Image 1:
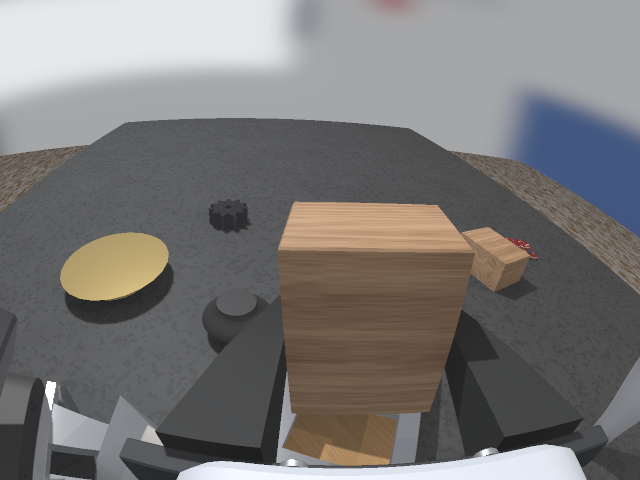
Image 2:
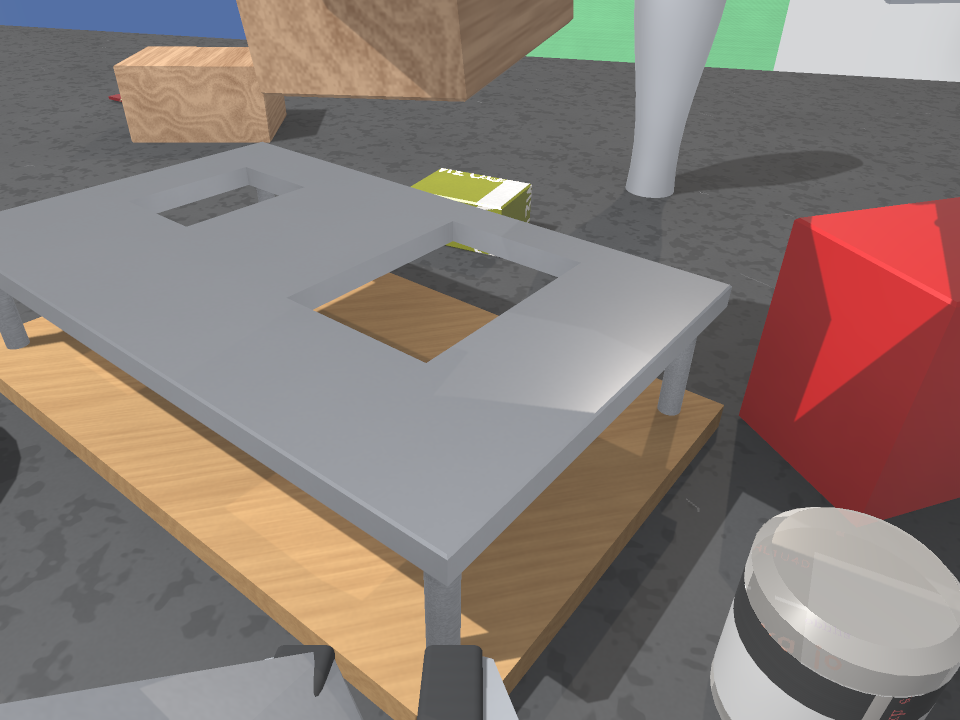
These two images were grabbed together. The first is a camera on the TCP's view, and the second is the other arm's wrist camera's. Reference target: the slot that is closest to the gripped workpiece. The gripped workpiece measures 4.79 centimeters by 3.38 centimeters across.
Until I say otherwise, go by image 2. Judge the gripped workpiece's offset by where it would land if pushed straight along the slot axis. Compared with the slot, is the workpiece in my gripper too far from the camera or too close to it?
It's too far from the camera.

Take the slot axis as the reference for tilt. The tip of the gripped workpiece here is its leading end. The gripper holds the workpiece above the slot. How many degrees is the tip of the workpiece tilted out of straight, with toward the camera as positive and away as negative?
-2°

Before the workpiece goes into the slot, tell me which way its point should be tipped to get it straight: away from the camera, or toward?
Toward

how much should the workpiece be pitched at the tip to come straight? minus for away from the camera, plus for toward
+2°

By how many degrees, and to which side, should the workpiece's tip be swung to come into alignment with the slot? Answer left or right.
7 degrees, left

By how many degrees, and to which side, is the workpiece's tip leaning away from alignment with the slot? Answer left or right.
7 degrees, right

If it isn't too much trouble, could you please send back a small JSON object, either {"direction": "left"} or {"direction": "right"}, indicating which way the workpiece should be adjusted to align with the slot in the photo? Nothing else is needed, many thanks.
{"direction": "right"}

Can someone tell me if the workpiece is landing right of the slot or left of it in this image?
It's landing left of it.

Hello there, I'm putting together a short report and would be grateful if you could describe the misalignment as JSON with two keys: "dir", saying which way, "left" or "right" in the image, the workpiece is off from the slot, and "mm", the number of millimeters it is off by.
{"dir": "left", "mm": 1.2}
